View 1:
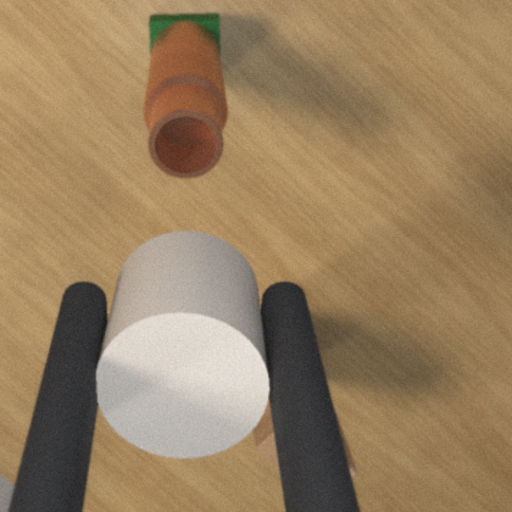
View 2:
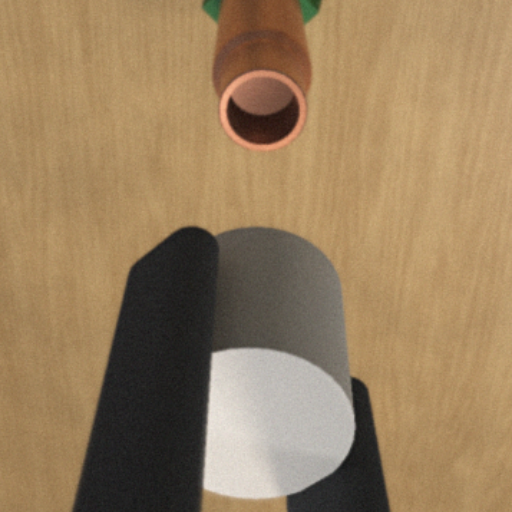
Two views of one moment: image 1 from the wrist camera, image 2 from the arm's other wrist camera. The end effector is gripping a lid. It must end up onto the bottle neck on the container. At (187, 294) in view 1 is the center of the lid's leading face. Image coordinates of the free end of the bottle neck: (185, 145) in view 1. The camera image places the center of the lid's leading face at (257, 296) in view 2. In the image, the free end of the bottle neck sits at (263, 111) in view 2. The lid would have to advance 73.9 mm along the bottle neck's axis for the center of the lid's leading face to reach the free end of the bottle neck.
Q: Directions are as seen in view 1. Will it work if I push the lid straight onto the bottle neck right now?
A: Not yet. Tilt the lid's tail end 4° away from the viewer, pivoting on its leading end. Move the lid 2.0 mm away from the viewer. Then push it straight on.
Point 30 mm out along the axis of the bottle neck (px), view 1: (186, 195)
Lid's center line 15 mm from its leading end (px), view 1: (184, 341)
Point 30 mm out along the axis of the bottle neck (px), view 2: (264, 167)
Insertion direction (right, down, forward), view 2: [0.00, -0.40, 0.91]
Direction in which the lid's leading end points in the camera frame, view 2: [0.03, -0.47, 0.88]
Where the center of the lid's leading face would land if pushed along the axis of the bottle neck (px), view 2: (256, 116)
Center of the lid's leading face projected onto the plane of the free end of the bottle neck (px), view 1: (186, 138)
